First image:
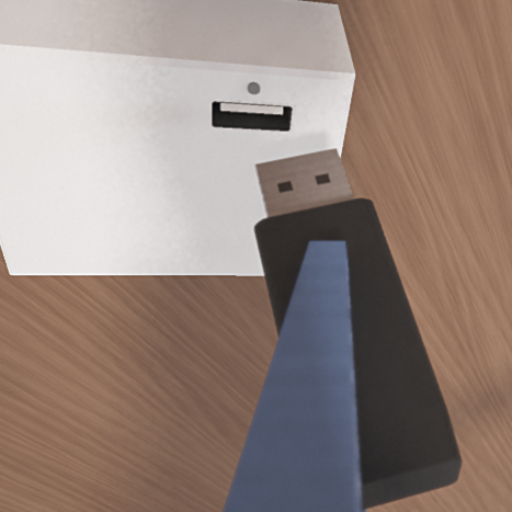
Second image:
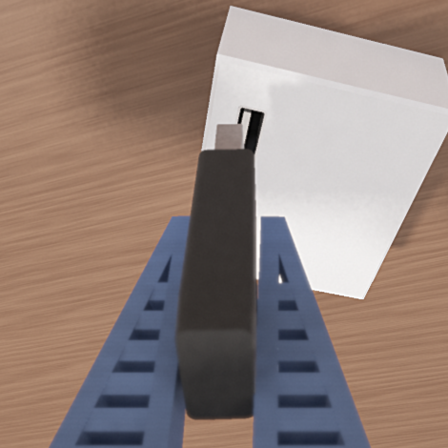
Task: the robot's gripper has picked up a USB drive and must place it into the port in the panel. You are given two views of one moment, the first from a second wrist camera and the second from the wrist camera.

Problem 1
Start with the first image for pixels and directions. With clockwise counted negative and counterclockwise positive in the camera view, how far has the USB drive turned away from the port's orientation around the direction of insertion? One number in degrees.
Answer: +13°
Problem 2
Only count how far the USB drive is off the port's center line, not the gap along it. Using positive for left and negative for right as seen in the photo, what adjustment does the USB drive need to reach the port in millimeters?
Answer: +6 mm
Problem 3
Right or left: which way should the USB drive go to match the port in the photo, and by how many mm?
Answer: Left, 6 mm
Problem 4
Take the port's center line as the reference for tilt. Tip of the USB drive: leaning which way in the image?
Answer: Left
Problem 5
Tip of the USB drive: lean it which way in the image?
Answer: Right
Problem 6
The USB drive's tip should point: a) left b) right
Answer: b
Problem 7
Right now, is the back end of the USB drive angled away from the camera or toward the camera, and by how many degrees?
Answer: Away from the camera, 5 degrees
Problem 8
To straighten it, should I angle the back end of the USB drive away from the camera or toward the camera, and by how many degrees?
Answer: Toward the camera, 5 degrees
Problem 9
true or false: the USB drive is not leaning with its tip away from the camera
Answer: true
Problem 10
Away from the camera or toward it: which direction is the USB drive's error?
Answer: Toward the camera.
